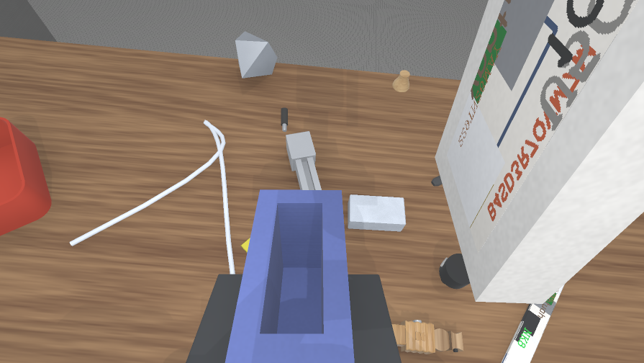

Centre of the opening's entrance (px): (296, 257)
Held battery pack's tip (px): (479, 218)
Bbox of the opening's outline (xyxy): [259, 202, 323, 333]
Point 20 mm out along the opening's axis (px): (292, 172)
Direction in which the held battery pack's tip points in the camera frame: [-0.02, 0.69, 0.73]
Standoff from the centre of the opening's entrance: 1.1 cm
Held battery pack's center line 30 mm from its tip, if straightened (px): (557, 29)
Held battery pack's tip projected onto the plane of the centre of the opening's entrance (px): (461, 261)
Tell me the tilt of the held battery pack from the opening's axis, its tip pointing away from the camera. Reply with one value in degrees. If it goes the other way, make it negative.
7
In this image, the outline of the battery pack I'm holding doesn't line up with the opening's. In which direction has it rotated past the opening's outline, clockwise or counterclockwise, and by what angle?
Clockwise, 2°.
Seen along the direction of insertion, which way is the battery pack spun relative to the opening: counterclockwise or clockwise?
It's spun clockwise.
